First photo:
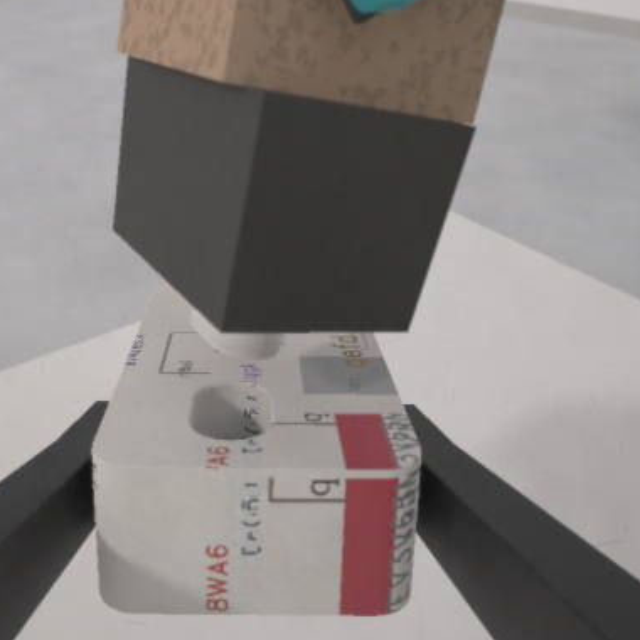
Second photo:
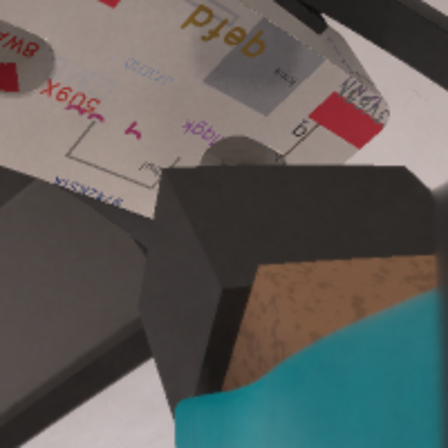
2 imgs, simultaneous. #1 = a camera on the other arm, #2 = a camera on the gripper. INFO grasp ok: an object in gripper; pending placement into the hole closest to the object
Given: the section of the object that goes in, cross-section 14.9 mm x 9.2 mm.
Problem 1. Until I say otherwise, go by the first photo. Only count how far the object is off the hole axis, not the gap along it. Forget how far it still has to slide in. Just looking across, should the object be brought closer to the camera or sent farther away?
closer

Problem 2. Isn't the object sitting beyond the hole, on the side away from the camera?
Yes

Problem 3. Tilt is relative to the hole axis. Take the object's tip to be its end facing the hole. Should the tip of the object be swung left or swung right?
It should be swung right.

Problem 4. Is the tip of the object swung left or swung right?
It's swung left.

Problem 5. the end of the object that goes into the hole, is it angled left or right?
left

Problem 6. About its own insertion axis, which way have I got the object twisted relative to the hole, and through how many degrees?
Counterclockwise, through 27 degrees.
